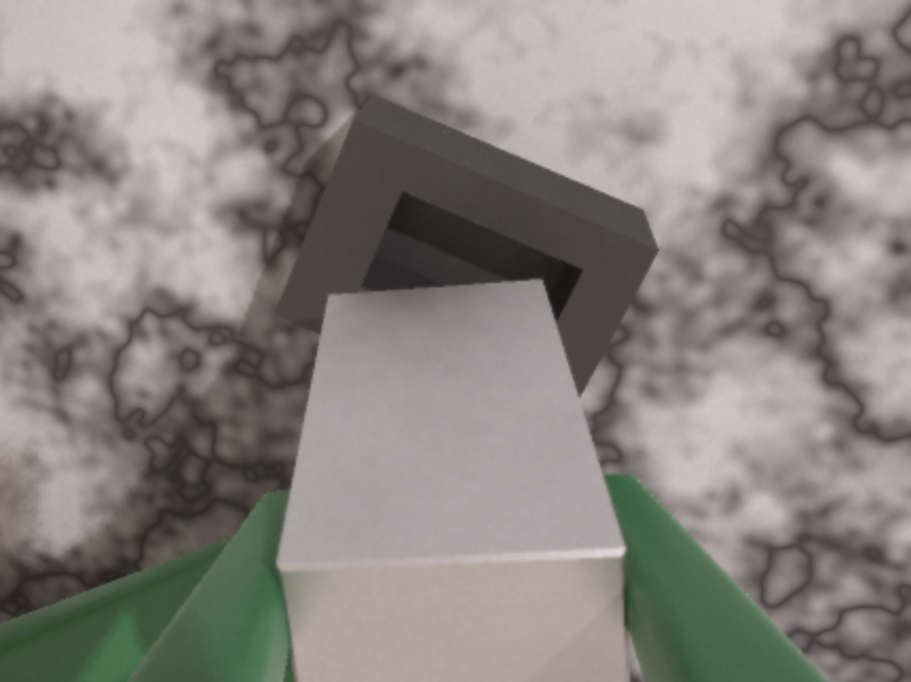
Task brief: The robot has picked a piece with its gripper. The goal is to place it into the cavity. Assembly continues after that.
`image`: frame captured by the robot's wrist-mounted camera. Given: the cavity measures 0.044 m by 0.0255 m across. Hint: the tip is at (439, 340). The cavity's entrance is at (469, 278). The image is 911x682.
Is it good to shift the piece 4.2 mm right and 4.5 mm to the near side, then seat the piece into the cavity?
Not yet. Swing the piece's rear end 7° left, pivoting on its tip. Roll it 28° clockwise, as seen from its rear end. Then make that move, and slide it straight in.
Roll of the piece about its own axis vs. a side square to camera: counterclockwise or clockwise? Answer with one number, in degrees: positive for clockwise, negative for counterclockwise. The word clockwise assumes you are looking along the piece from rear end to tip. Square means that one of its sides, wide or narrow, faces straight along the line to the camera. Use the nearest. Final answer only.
-2
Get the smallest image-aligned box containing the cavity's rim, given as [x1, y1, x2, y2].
[360, 191, 583, 363]
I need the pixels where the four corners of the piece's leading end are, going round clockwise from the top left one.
(332, 296), (538, 281), (545, 384), (344, 396)
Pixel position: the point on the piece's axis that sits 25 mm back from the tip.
(442, 405)
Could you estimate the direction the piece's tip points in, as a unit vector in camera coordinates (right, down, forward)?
[0.07, -0.29, 0.95]
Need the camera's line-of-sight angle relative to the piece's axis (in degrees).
28°
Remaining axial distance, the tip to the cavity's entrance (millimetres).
25.6 mm
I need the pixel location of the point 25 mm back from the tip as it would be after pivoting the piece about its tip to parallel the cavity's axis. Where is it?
(427, 399)
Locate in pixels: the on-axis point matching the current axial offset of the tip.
(462, 324)
